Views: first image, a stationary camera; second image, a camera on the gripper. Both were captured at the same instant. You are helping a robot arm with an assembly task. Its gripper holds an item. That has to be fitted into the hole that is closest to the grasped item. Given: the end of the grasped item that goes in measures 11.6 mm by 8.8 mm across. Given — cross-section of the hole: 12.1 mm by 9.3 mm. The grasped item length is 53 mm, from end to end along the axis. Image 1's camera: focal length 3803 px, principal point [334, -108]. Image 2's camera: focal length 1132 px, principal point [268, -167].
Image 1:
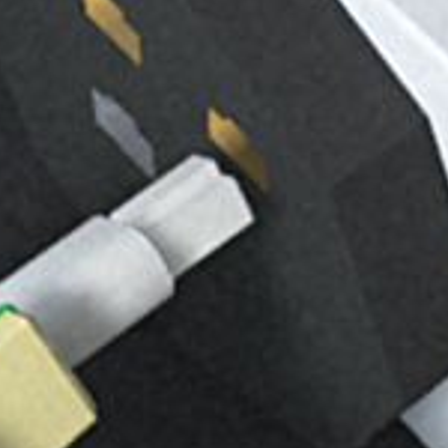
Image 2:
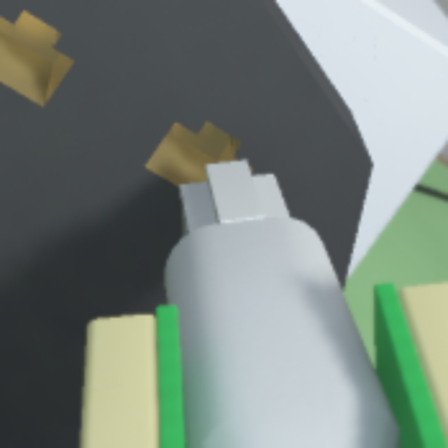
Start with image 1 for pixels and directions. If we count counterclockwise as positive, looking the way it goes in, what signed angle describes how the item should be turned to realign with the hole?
-37°
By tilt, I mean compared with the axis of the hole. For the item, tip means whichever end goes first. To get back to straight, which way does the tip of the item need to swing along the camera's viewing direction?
Toward the camera
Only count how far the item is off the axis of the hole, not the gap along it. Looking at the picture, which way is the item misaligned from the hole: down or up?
Down
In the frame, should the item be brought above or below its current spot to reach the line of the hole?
Above
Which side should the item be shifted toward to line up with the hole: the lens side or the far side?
the far side
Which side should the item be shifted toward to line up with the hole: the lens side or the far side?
the far side
